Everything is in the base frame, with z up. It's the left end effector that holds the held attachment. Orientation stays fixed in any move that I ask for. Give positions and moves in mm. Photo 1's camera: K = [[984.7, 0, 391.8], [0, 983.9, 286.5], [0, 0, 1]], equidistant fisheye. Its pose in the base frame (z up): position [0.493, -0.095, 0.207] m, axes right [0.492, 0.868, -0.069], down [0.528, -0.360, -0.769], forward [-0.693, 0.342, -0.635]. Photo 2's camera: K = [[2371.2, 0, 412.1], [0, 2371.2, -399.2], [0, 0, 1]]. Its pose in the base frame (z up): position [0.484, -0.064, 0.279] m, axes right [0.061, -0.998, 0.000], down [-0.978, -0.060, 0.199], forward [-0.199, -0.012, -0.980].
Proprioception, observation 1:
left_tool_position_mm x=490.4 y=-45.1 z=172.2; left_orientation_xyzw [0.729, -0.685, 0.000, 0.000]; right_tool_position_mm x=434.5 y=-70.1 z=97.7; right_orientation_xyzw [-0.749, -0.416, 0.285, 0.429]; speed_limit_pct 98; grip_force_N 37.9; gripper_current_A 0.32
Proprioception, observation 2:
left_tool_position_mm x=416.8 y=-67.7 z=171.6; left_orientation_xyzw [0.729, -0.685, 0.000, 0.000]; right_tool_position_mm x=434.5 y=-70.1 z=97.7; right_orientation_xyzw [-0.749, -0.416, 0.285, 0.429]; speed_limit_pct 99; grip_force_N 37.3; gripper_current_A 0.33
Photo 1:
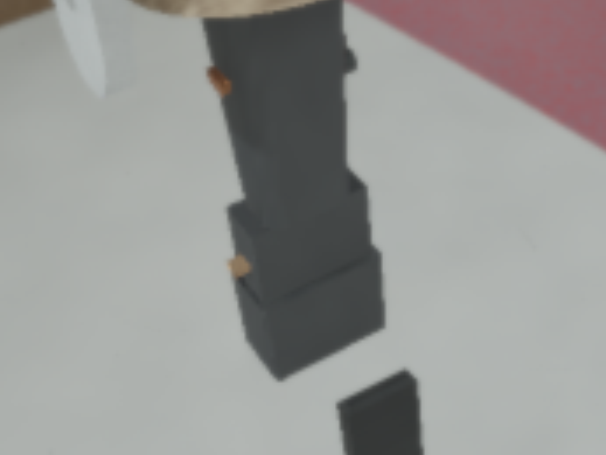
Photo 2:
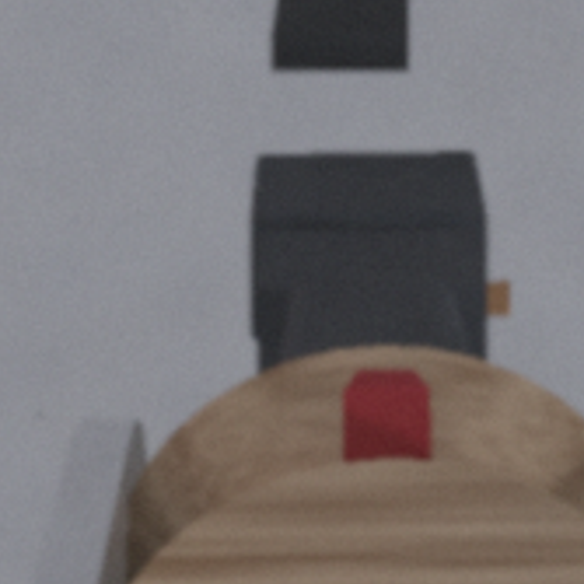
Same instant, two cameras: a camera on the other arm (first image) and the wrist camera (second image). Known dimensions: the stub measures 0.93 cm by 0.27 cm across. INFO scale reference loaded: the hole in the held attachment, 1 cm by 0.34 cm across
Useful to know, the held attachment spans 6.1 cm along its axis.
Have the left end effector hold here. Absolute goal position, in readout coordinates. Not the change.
x=416.8 y=-67.7 z=171.6
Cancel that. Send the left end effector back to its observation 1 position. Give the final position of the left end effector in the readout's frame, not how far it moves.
x=490.4 y=-45.1 z=172.2
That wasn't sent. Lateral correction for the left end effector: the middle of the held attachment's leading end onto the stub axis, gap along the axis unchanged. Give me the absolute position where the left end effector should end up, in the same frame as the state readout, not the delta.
x=427.1 y=-65.3 z=171.6
